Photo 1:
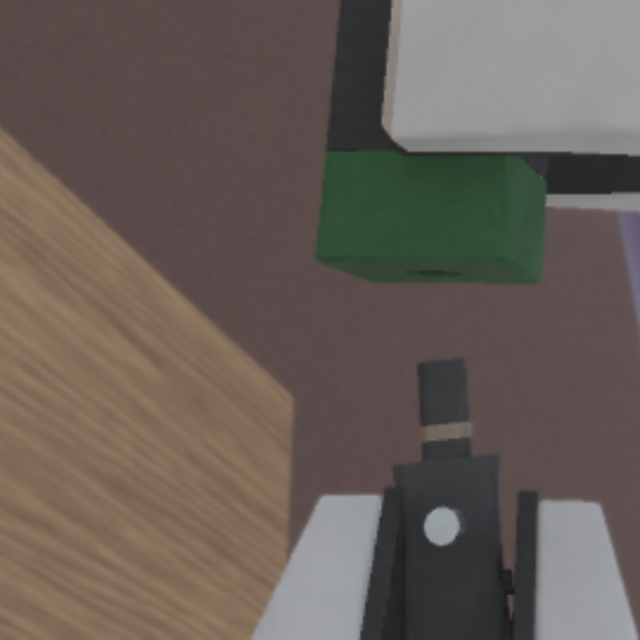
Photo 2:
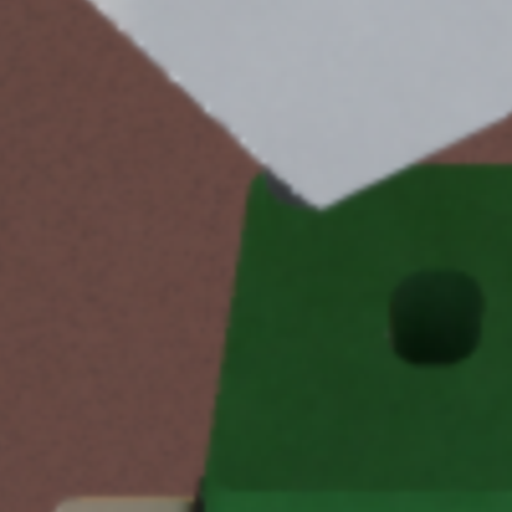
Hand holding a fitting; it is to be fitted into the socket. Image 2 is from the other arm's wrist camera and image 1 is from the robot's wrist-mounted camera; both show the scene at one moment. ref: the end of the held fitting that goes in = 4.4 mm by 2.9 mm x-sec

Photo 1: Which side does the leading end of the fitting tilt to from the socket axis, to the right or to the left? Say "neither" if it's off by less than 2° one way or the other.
Left
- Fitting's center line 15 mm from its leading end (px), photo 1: (452, 542)
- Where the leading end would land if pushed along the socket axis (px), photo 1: (446, 279)
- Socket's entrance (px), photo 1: (433, 273)
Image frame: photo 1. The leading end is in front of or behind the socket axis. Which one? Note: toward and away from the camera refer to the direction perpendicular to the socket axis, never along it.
Behind
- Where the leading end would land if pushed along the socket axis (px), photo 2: (319, 315)
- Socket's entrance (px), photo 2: (435, 316)
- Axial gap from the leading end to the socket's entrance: 7.2 mm
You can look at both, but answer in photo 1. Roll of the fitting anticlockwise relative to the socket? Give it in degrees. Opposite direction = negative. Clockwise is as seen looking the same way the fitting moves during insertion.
-11
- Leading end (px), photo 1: (441, 361)
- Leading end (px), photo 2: (312, 161)
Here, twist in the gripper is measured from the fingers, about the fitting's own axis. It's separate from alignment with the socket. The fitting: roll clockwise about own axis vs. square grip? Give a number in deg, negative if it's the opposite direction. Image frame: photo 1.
-2
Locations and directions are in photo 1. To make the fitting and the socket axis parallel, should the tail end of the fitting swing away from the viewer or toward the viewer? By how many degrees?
3° away
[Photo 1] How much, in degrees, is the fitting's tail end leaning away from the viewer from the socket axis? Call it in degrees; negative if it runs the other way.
-3
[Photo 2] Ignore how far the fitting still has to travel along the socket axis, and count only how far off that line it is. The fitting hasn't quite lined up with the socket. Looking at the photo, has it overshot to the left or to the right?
It has overshot to the left.
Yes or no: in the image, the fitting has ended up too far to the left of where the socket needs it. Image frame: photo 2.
Yes
